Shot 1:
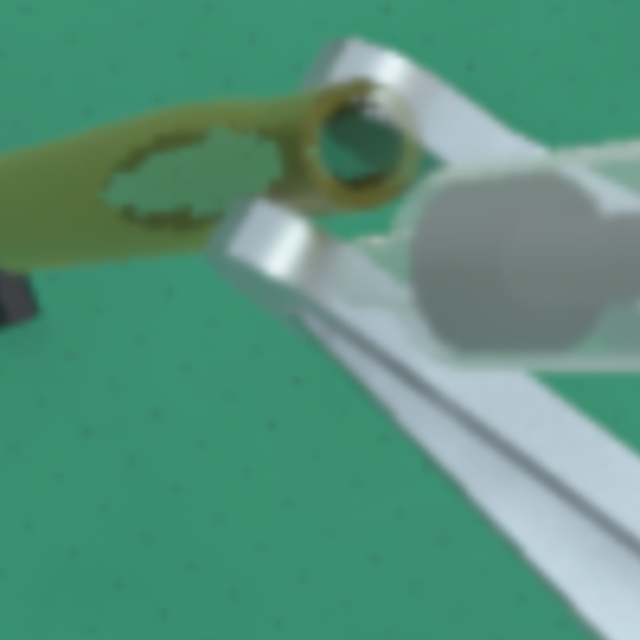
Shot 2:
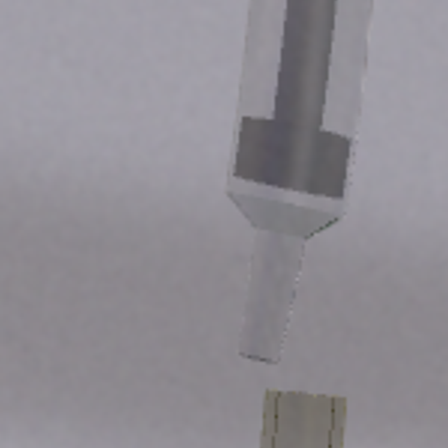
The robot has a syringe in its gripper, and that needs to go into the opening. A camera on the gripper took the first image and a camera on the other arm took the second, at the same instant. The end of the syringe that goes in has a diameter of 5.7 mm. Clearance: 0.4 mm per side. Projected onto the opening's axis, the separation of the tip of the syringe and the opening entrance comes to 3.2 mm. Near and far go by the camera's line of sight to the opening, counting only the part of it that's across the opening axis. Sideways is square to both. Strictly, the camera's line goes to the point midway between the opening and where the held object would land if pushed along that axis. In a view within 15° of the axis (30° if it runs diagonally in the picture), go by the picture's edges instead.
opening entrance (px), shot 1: [362, 144]
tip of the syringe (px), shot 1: [359, 274]
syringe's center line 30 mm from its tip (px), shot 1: [586, 260]
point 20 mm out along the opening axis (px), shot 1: [461, 123]
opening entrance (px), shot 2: [306, 393]
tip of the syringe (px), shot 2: [258, 358]
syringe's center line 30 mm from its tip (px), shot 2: [303, 70]
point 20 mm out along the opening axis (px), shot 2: [315, 206]
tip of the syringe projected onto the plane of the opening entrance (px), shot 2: [255, 389]
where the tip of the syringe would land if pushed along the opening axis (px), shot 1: [344, 275]

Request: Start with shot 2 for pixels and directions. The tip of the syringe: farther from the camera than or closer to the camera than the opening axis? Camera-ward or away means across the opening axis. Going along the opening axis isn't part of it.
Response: closer

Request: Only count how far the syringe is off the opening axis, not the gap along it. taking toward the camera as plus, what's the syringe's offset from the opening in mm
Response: +7 mm

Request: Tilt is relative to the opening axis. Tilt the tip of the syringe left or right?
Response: Right

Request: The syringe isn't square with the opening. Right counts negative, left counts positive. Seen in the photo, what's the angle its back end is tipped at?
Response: -7.8°

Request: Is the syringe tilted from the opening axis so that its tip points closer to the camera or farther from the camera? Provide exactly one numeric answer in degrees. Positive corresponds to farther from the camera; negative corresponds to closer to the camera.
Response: 4.1

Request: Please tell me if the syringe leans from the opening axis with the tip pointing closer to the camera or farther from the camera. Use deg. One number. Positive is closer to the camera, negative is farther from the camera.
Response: -4.1

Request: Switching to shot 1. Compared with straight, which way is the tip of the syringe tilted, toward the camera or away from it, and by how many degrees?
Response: Toward the camera, 8.7°

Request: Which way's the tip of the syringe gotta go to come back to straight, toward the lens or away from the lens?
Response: Away
